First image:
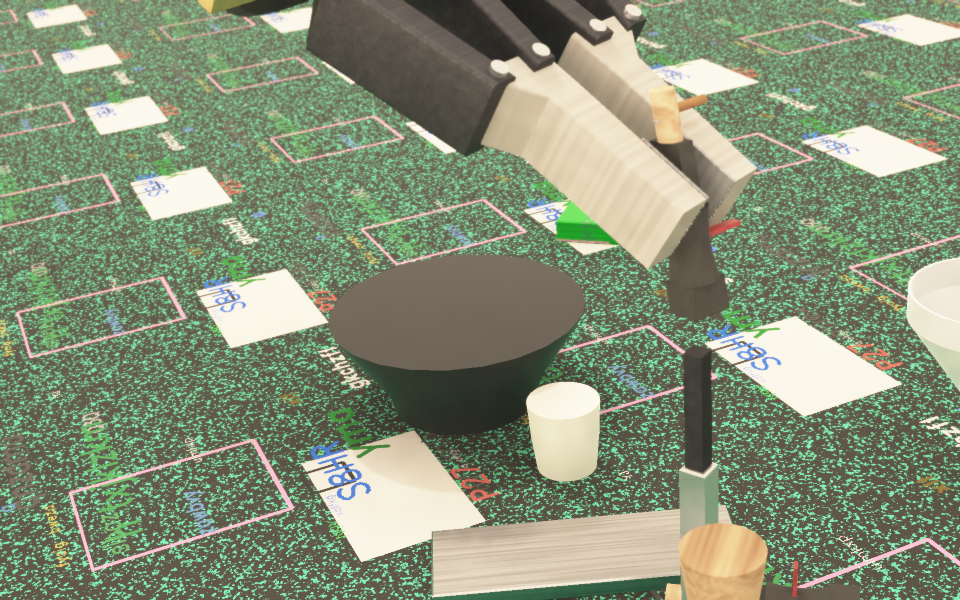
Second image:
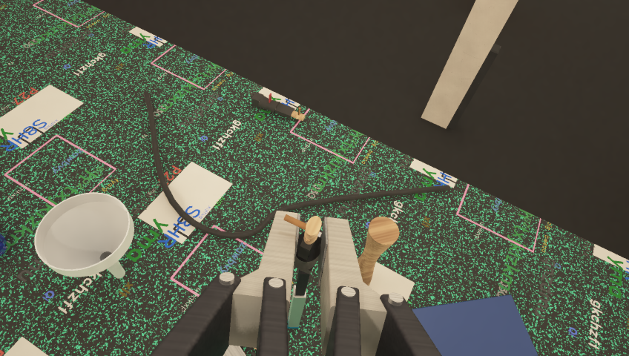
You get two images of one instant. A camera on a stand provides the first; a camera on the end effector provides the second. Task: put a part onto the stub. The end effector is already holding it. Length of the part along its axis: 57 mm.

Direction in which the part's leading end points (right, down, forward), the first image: [0.21, 0.93, 0.31]
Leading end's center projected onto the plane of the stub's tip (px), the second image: (302, 268)
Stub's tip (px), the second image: (304, 269)
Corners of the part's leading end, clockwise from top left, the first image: (669, 313), (704, 299), (731, 307), (695, 322)
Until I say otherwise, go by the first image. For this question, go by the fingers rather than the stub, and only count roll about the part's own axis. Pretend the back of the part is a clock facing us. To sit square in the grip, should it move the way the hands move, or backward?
It should move backward, 19°.
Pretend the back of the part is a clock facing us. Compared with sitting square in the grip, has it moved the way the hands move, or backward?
It has moved the way the hands move, 19°.
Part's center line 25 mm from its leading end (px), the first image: (683, 216)
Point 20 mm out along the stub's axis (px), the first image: (696, 280)
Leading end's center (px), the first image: (700, 310)
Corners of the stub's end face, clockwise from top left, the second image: (300, 264), (309, 264), (309, 274), (299, 273)
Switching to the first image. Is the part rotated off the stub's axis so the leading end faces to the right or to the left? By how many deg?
8° right
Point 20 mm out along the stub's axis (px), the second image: (308, 253)
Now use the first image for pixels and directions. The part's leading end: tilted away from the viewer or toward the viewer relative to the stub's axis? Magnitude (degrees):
6° toward
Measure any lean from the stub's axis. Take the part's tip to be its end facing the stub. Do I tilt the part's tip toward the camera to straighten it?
No.
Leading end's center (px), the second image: (304, 259)
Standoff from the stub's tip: 11.3 mm
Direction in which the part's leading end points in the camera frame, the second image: [-0.08, 0.41, 0.91]
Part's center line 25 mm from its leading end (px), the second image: (307, 247)
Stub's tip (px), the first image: (697, 351)
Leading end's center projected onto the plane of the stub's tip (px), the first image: (700, 350)
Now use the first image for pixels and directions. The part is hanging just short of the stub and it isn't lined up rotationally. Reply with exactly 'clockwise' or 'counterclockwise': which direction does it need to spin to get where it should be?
counterclockwise
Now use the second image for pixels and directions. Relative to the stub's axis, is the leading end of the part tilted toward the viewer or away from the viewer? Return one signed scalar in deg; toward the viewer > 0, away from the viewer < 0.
-10
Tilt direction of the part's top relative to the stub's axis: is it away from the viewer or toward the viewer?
Toward
